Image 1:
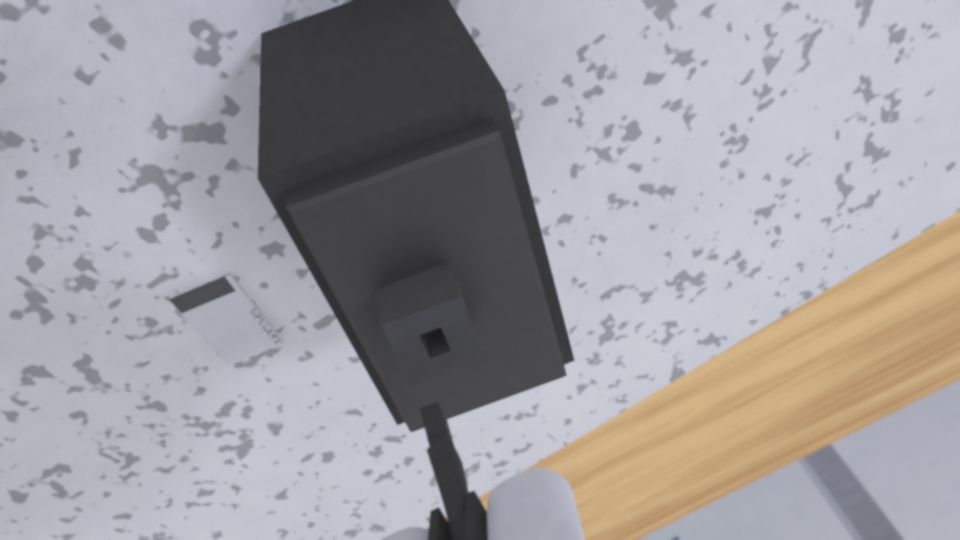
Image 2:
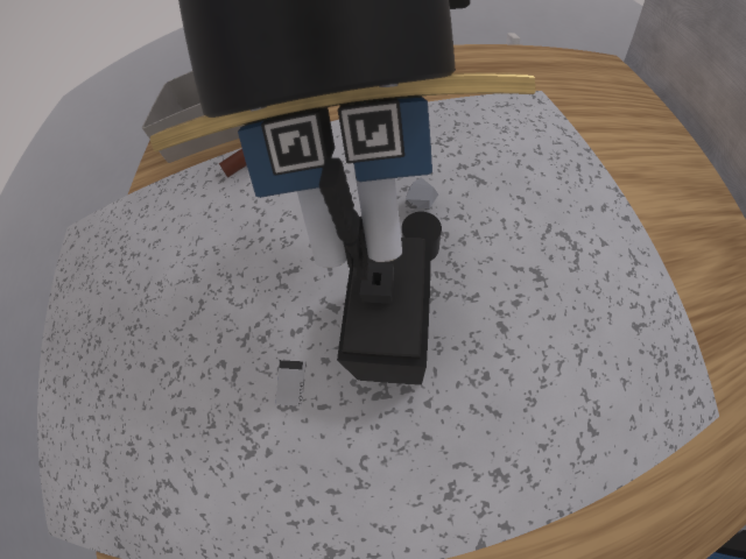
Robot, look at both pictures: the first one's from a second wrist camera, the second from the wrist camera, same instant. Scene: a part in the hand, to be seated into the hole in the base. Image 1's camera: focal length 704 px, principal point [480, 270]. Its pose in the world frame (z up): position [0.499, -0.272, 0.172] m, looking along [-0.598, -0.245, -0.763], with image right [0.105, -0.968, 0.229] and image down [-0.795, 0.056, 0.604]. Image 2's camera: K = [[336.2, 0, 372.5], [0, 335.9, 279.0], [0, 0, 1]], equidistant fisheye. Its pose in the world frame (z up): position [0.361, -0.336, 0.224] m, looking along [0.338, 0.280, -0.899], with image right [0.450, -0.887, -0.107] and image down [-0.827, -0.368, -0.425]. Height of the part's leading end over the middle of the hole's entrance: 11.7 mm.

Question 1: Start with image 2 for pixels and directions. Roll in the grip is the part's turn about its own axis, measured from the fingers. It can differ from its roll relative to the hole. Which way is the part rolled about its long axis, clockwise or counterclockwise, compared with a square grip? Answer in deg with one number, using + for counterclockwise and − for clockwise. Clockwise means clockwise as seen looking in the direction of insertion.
-10.0
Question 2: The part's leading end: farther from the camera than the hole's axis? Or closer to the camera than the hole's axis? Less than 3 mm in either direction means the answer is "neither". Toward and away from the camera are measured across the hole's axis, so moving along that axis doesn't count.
neither
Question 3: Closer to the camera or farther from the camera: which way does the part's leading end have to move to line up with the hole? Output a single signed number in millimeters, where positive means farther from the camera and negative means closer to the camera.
2.1
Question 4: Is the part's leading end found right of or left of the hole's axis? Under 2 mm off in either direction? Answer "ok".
Left
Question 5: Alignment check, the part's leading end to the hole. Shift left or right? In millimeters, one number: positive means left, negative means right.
-4.6
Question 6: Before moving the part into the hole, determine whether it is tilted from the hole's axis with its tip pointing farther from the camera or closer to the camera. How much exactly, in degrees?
4.6° farther
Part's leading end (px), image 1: [433, 413]
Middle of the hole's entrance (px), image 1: [435, 343]
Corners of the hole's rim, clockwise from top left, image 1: [419, 335], [441, 327], [451, 350], [429, 358]
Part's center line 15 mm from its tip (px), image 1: [454, 493]
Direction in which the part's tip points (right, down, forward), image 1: [-0.26, -0.66, 0.71]
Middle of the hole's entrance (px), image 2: [376, 278]
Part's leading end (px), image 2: [364, 274]
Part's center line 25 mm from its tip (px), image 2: [356, 248]
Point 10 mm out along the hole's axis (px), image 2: [374, 269]
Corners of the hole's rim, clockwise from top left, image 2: [373, 272], [381, 272], [380, 285], [371, 284]
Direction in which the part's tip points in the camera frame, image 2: [0.10, 0.35, 0.93]
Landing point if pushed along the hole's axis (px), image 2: [368, 285]
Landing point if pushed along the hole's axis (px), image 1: [421, 363]
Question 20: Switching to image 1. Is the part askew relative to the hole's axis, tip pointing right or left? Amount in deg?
1.3° left
